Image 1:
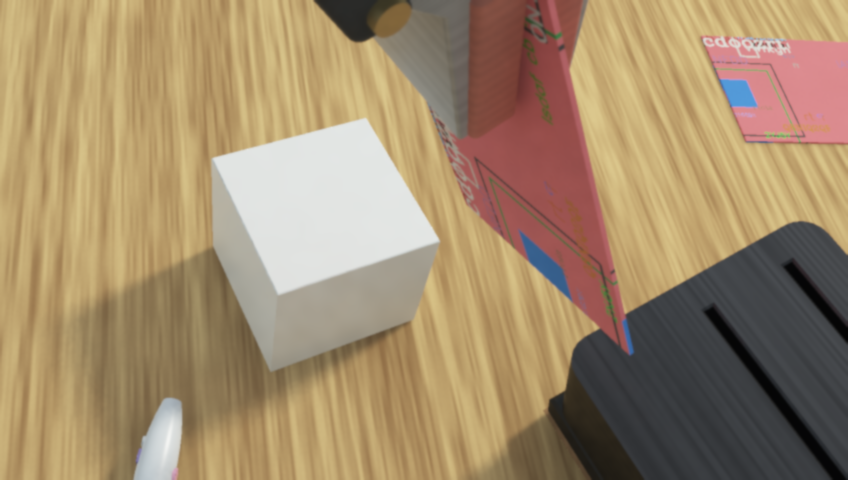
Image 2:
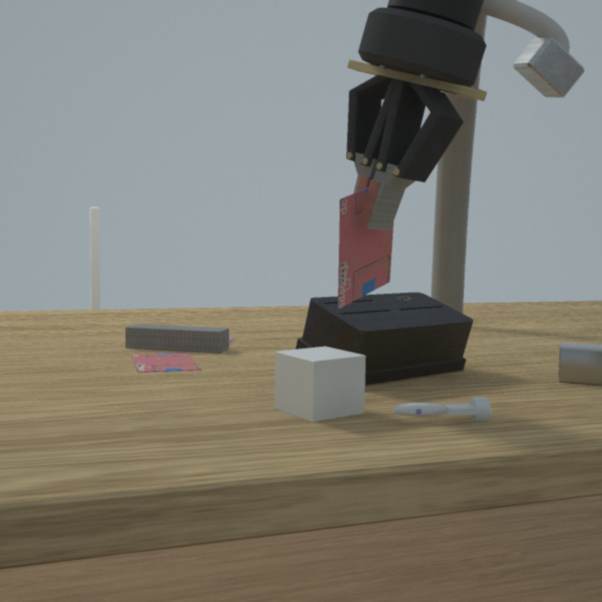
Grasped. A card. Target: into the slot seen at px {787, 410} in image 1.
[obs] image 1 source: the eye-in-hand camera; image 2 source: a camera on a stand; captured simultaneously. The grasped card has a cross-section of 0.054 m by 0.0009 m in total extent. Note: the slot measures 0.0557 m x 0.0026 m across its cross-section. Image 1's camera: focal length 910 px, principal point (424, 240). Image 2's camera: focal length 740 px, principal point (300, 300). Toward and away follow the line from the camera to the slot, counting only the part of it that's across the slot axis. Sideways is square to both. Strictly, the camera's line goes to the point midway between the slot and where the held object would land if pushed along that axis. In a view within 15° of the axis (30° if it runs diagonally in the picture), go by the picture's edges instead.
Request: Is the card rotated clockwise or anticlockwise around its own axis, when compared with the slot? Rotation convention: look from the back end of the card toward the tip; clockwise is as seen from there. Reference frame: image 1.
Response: Anticlockwise
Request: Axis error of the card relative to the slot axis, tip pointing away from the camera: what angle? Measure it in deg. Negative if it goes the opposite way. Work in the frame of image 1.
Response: -6
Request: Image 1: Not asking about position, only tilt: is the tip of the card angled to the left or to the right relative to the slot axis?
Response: Right
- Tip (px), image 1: (541, 271)
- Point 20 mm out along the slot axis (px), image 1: (815, 380)
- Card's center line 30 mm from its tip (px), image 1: (508, 168)
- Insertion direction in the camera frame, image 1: [0.08, 0.46, 0.89]
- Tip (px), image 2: (364, 295)
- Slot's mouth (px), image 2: (366, 311)
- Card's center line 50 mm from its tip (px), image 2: (367, 234)
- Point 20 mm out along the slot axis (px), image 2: (372, 288)
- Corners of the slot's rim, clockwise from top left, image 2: (340, 312), (390, 309), (392, 310), (342, 314)
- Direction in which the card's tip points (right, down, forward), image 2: [0.01, 0.84, 0.54]
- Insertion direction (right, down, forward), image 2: [-0.19, 0.93, 0.32]
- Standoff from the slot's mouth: 30.7 mm
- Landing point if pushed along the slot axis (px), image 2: (355, 333)
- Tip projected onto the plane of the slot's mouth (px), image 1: (537, 328)
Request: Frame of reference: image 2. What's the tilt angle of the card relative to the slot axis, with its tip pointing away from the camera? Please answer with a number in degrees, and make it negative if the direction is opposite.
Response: 16
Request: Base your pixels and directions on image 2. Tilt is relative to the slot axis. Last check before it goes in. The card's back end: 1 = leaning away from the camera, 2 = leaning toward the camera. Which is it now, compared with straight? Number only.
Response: 2
